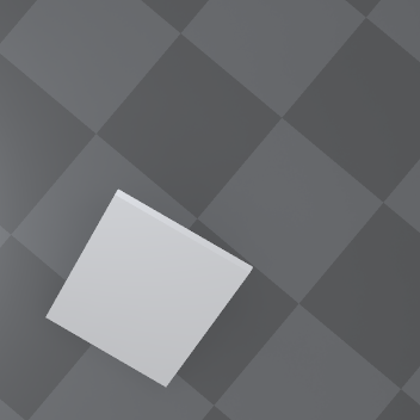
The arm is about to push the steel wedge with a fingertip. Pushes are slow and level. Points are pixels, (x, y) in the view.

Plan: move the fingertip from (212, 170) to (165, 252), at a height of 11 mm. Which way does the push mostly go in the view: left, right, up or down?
down

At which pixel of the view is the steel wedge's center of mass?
(150, 277)

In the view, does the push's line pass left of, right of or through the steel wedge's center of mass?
Through it

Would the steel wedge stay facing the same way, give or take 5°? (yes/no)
yes
